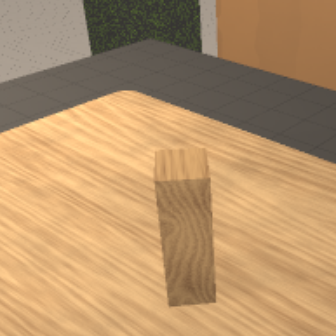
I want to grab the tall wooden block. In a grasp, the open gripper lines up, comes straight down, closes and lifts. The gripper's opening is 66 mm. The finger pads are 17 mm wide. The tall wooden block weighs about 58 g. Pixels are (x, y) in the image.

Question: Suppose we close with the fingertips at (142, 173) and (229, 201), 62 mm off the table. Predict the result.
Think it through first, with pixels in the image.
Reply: Way in: clear.
The fingers overlap it by 28 mm from their tips.
They meet a corner or a slope.
That's too steep for friction to hold.
Answer: It slips out as the fingers close.
